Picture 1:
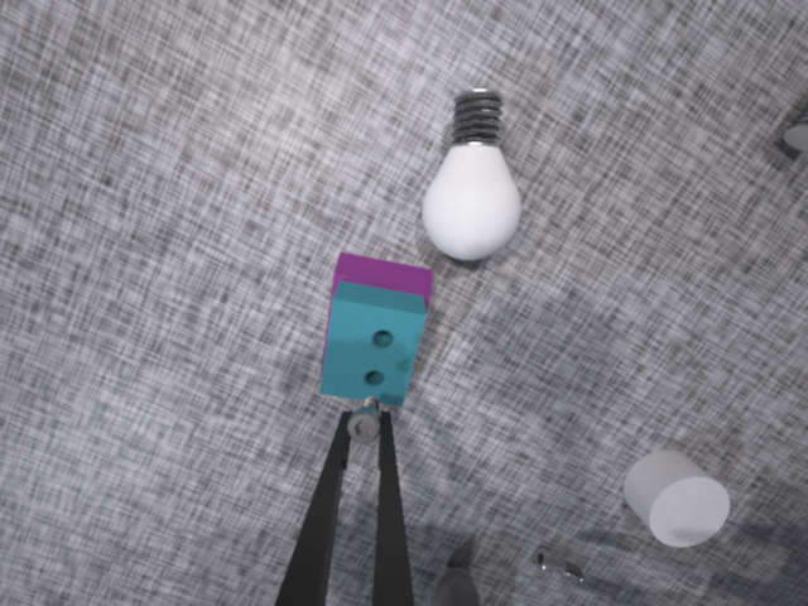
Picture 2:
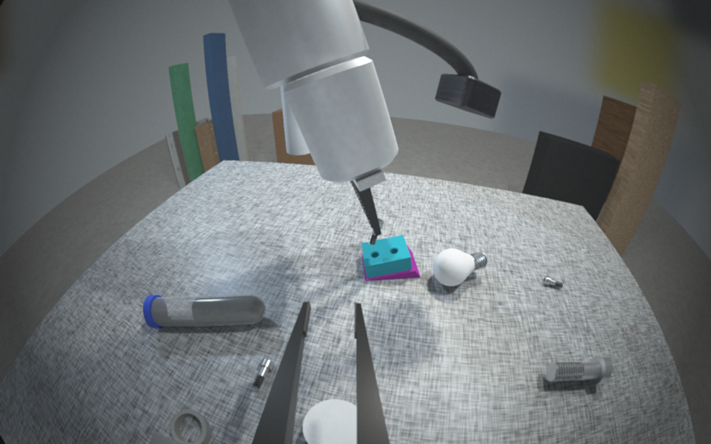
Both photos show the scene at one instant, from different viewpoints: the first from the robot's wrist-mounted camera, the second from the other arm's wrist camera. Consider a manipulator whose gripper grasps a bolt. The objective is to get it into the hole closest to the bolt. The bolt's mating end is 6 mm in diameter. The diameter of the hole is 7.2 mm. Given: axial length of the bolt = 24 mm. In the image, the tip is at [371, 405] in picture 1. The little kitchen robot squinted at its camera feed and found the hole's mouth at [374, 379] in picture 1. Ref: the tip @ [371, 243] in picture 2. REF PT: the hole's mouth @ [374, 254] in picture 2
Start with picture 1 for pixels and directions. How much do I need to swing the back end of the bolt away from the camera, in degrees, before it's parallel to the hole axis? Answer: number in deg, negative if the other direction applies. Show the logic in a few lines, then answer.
If it were straight, the bolt would be seen about 42° from end-on
It's seen about 16° from end-on
Its back end leans 42 - 16 = 26° towards the camera, so its tip points away from the camera
So: +26
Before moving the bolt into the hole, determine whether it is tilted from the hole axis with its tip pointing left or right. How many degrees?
4° right
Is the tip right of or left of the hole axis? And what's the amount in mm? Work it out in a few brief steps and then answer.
Tip at [371, 405], hole at [374, 379]
Gap along the axis ≈ 13.7 mm
Pushed straight in, it lands at [374, 380]
Its miss has a component of 0.8 px left
Scale that way ≈ 2.62 px/mm
Offset = 0.8 / 2.62 = 0.3 mm
So: 0.3 mm left
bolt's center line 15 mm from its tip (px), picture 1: [366, 419]
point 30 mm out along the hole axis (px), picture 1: [368, 441]
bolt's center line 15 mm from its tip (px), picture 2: [376, 229]
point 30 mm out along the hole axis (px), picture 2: [369, 229]
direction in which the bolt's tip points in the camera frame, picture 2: [-0.24, 0.86, 0.45]
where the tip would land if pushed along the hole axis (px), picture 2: [374, 254]
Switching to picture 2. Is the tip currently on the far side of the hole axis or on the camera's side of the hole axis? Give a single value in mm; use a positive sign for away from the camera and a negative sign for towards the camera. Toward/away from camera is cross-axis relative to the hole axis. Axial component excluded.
+0.3
